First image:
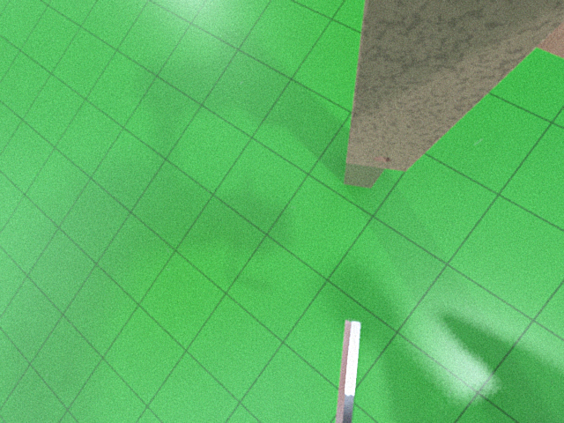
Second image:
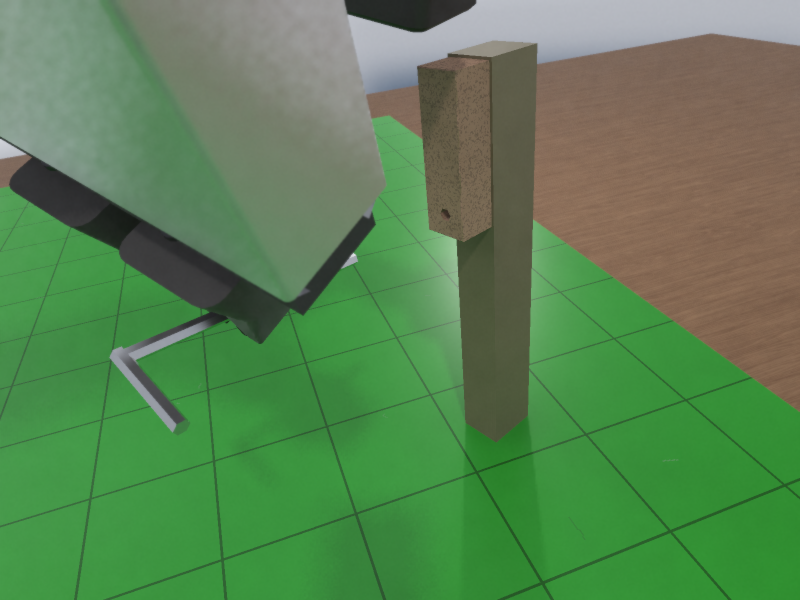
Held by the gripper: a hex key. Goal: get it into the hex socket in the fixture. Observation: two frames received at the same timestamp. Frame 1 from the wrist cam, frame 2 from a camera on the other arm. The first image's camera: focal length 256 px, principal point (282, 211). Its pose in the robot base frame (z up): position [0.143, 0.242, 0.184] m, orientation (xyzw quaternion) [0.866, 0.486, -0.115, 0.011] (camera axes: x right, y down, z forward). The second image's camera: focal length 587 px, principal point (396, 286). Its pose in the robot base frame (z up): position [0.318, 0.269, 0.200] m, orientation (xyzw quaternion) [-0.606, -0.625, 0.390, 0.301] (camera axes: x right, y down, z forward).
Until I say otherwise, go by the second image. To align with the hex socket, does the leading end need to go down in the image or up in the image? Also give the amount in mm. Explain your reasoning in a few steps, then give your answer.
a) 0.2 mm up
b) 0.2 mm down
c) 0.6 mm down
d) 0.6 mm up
Leading end at (353, 258), hex socket at (445, 214)
Gap along the axis ≈ 40.8 mm
Pushed straight in, it lands at (445, 212)
Its miss has a component of 1.8 px up in the image
Scale that way ≈ 2.91 px/mm
Offset = 1.8 / 2.91 = 0.6 mm
Answer: c

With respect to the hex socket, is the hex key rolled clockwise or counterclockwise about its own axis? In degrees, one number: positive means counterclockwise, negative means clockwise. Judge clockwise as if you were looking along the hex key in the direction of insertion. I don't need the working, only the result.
-14

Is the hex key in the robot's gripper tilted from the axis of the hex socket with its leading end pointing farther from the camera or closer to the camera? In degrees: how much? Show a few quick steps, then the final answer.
Leading end at (353, 258)
50 mm back along its center line: (209, 321)
If it were straight, that would be at (205, 331)
The difference has a component of 6.4 px closer to the camera
At about 1.07 px/mm, that's 6.4 / 1.07 = 6.0 mm
Its tail end leans asin(6.0 / 50) = 7° that way, so its leading end points farther from the camera
Answer: 7 degrees farther

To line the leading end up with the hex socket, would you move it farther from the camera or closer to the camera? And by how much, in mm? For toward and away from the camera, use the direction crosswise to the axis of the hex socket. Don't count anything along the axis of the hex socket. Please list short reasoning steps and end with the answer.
The second image: leading end at (353, 258), hex socket at (445, 214)
The first image: leading end at (353, 320), hex socket at (382, 159)
Let g be the gap along the axis, d the offset away from the second image's camera, and s the offset downward in the second image
s ≈ -0.6 mm
In the second image it looks 30.8 mm out along the axis: 0.76 g + 0.64 d = 30.8
In the first image it looks 0.4 mm across the axis (right is positive): -0.9 d + 0.45 s = 0.4
Solving: g = 41.2 mm, d = -0.7 mm
Answer: 0.7 mm farther
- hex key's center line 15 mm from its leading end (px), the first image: (347, 386)
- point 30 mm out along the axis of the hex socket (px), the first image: (360, 275)
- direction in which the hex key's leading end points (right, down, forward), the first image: [0.14, -0.98, 0.16]
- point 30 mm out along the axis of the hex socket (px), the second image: (380, 247)
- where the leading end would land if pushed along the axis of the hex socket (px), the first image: (384, 158)
